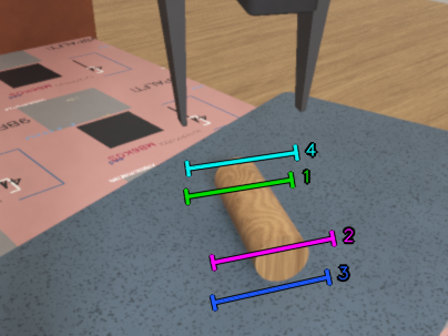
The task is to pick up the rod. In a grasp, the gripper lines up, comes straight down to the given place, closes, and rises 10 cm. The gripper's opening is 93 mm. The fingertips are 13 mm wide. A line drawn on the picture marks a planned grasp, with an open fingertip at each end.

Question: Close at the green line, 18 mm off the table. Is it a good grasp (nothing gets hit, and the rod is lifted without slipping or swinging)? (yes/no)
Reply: yes
